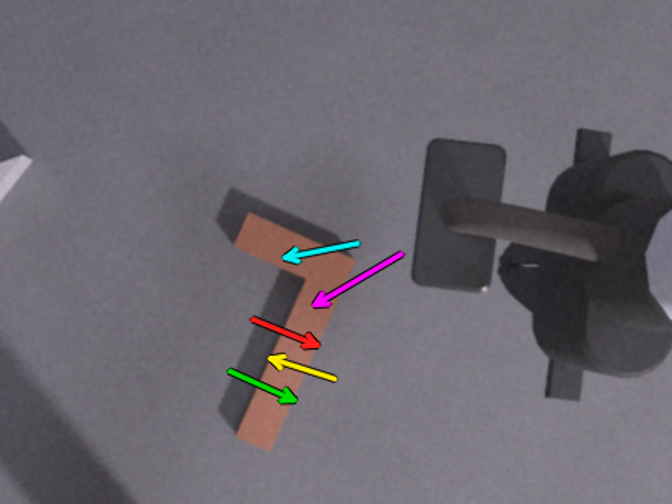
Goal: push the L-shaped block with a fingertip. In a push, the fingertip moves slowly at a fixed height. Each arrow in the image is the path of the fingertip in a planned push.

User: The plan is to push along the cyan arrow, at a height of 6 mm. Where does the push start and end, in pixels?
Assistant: From [357, 243] to [285, 257]

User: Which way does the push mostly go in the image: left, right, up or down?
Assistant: left

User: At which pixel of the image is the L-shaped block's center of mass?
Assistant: [290, 319]

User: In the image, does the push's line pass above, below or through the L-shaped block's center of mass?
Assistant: Above it

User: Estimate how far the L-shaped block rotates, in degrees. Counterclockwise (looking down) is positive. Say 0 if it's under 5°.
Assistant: 16
